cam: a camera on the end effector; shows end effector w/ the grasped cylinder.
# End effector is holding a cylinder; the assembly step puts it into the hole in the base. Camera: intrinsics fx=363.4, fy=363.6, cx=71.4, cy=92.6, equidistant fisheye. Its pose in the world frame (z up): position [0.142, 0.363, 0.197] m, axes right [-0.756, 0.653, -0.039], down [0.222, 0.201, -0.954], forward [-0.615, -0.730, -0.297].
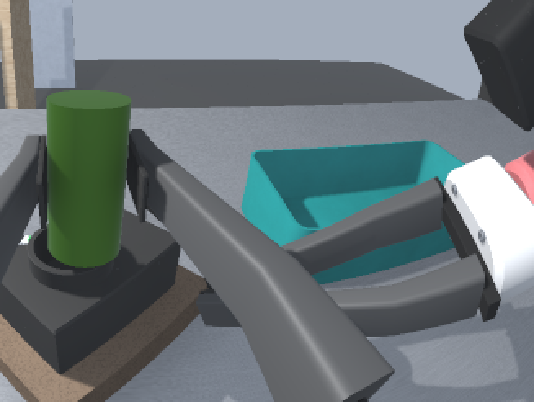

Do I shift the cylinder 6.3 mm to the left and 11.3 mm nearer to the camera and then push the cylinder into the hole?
No. That move goes the wrong way. Swing the cylinder's top 3° to the left and 5° nearer to the camera, pivoting on its leading end. Move the cylinder 6.3 mm to the left and 11.3 mm further from the camera. Then guide it straight in.
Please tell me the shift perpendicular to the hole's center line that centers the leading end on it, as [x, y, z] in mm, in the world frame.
[-2.4, -12.7, 0.0]
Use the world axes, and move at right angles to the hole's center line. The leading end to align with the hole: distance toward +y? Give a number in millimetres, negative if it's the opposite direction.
-12.7
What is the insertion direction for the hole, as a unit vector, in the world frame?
[0.00, 0.00, -1.00]
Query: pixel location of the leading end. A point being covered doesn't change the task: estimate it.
(84, 245)
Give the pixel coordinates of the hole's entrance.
(70, 244)
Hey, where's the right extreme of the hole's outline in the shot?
(107, 242)
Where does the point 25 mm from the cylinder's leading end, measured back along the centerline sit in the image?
(85, 197)
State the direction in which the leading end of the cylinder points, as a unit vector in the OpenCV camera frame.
[-0.02, 0.98, 0.22]
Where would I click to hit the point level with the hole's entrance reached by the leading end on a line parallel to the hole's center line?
(84, 259)
